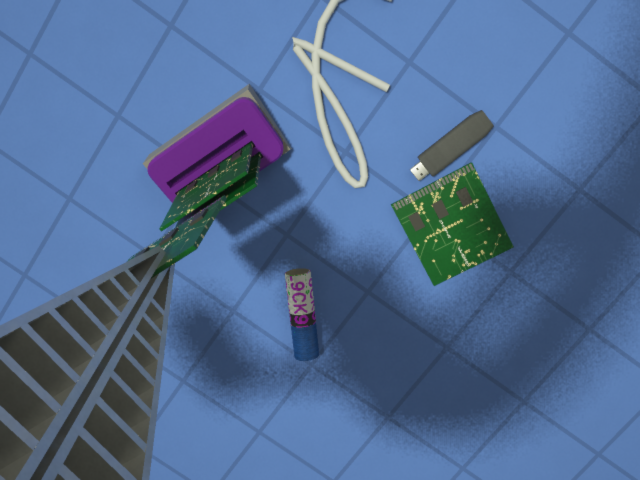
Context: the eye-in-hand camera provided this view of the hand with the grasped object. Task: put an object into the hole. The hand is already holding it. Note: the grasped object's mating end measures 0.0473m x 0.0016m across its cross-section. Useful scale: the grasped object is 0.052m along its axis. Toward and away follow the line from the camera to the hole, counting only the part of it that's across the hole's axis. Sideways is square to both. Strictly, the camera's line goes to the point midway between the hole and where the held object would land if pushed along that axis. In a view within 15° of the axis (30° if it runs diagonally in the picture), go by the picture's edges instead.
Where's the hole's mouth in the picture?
[206, 159]
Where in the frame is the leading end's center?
[177, 228]
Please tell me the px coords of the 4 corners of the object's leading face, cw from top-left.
[131, 256], [223, 195], [226, 198], [134, 259]
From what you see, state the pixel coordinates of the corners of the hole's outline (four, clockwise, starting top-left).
[166, 182], [243, 129], [248, 135], [170, 188]
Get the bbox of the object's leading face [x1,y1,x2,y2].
[131, 195, 226, 259]
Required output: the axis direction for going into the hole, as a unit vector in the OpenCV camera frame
[-0.07, -0.43, 0.90]
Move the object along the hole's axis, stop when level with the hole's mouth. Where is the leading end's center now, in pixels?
[202, 173]
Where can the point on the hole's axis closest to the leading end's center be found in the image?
[183, 211]
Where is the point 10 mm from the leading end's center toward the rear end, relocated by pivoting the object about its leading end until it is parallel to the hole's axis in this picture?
[173, 238]
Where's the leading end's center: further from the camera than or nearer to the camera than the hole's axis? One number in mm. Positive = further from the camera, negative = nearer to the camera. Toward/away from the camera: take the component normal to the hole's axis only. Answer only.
8
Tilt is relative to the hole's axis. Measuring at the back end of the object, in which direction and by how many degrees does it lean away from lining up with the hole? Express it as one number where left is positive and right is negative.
+5°
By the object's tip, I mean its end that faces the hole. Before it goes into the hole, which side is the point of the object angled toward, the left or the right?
It's angled toward the right.
